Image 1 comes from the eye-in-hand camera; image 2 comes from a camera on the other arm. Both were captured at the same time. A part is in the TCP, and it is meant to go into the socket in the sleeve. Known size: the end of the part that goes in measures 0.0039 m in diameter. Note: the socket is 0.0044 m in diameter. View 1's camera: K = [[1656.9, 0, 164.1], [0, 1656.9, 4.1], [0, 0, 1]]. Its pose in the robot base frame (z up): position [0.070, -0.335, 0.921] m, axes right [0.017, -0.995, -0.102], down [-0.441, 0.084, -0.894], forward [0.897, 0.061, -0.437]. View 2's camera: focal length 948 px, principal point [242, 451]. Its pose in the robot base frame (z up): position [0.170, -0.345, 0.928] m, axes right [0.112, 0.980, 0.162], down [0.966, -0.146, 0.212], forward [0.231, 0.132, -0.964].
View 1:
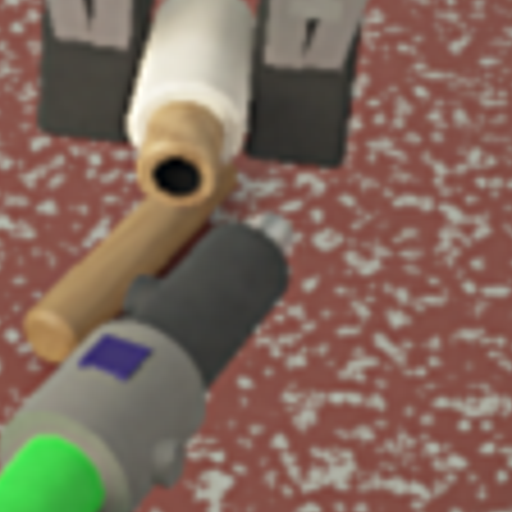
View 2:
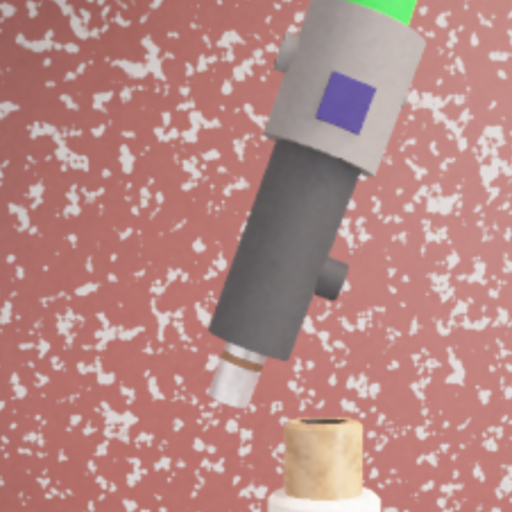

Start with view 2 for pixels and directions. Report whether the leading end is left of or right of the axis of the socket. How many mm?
Left, 8.6 mm
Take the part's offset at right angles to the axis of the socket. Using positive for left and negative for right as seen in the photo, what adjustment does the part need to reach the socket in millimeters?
-8.6 mm
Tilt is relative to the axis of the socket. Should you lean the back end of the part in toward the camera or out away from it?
away
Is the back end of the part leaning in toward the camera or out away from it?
toward
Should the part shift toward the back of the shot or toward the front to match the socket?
Toward the front
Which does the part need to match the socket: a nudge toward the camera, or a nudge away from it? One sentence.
It needs a nudge toward the camera.
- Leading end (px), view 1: [274, 232]
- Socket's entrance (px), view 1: [176, 177]
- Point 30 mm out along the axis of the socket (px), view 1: [125, 440]
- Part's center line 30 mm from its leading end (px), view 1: [94, 439]
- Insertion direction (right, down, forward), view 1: [0.12, -0.51, 0.85]
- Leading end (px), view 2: [227, 400]
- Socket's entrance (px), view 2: [323, 421]
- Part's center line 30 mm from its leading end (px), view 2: [348, 75]
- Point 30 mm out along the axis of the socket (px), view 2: [323, 67]
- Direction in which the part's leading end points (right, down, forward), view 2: [-0.35, 0.91, 0.22]
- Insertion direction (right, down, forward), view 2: [0.01, 0.99, 0.15]
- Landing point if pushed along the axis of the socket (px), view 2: [227, 418]
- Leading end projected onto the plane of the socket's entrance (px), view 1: [275, 220]
